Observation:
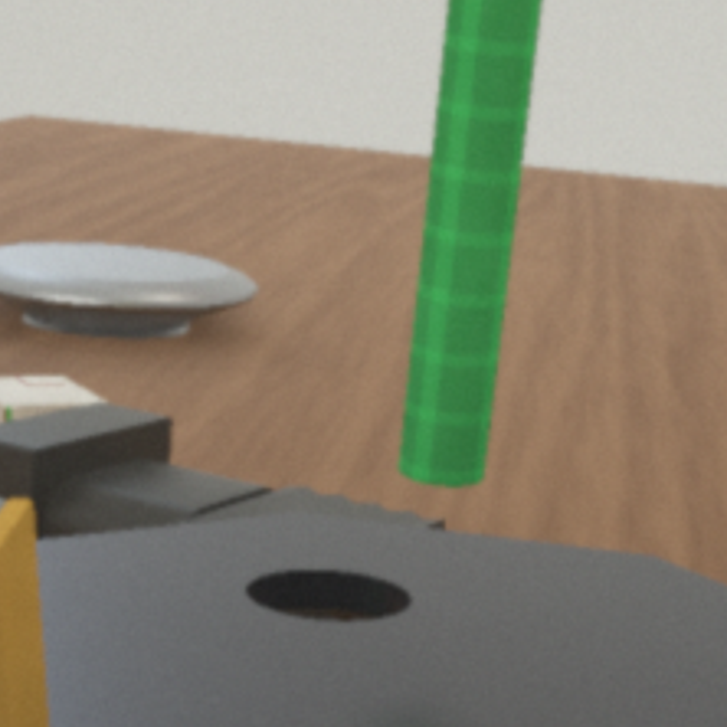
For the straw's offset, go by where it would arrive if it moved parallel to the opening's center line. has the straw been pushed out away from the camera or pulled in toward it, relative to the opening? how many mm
pulled in toward the camera, 2.9 mm

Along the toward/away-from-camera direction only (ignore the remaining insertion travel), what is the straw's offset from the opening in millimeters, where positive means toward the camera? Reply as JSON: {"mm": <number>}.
{"mm": 2.9}

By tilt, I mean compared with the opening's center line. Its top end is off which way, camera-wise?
Toward the camera.

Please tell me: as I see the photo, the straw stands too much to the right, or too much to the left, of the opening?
Too much to the right
